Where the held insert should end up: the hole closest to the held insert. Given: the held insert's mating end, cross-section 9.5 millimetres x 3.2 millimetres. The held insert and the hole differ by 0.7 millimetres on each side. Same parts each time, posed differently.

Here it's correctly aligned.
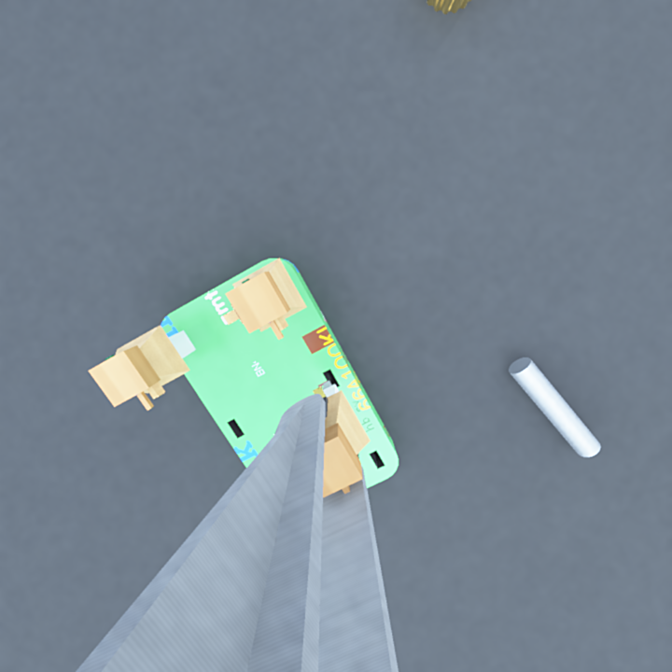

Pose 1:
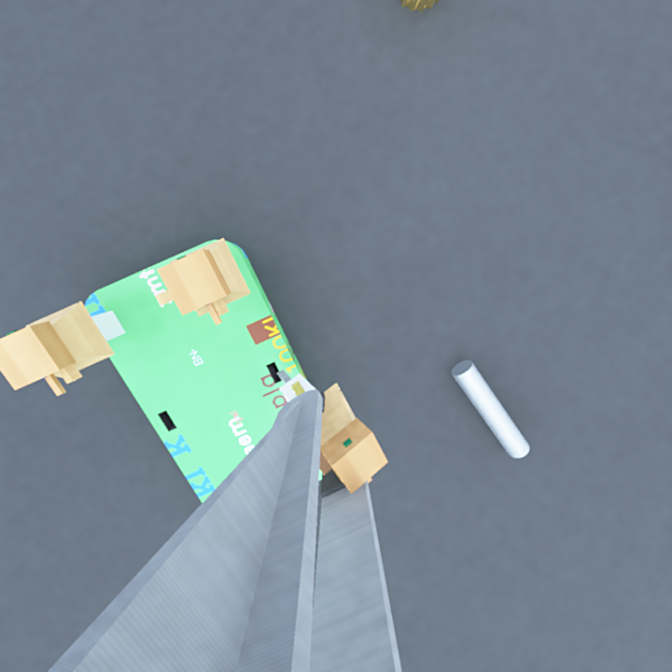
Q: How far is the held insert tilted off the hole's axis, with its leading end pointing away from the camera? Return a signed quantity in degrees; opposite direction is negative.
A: -4
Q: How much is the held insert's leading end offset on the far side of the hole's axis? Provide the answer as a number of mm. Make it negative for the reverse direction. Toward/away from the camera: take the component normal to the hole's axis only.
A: -2.6
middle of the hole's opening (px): (274, 372)
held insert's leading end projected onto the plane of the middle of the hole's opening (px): (285, 369)

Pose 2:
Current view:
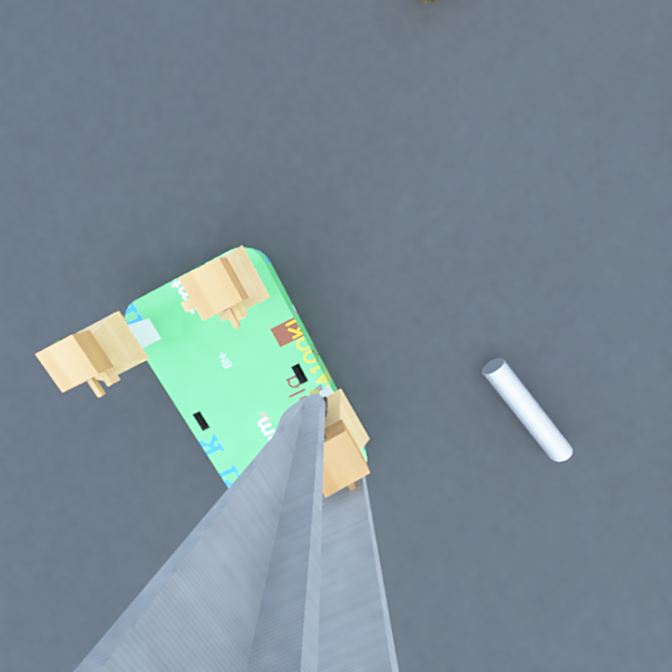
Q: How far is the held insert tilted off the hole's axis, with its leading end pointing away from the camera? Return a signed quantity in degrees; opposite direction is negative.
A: 4
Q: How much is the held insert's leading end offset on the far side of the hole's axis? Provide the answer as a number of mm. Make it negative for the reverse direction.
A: 3.6
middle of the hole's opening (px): (299, 373)
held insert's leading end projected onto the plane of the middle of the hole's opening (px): (323, 385)

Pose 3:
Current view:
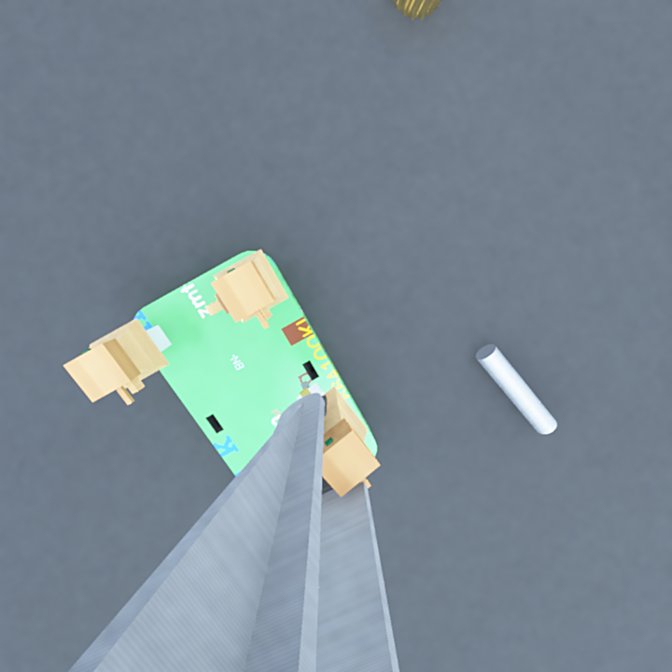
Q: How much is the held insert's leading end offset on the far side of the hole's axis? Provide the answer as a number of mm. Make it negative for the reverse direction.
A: 3.0
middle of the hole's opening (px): (310, 370)
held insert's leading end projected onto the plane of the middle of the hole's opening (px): (307, 376)

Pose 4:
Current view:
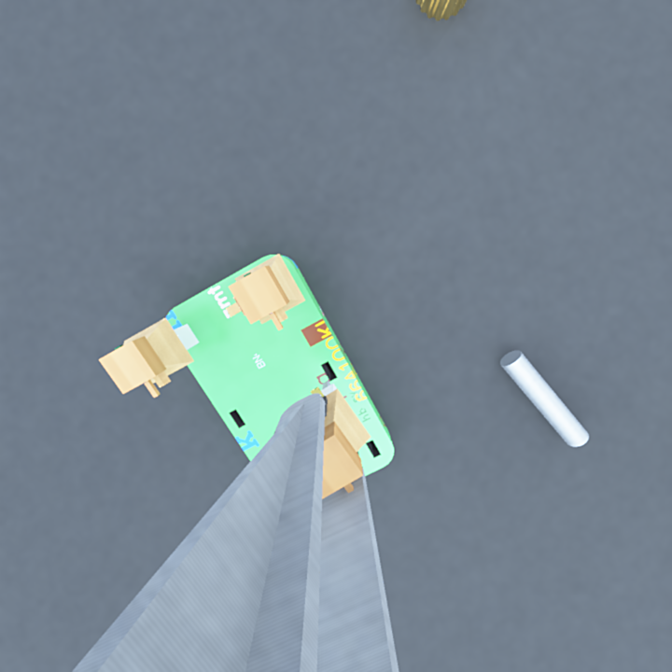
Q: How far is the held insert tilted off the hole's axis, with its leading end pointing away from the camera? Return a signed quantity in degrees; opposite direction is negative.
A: 0
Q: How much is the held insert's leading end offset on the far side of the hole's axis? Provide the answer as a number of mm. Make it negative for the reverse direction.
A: 1.6
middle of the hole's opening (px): (329, 371)
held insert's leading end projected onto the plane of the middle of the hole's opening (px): (331, 374)
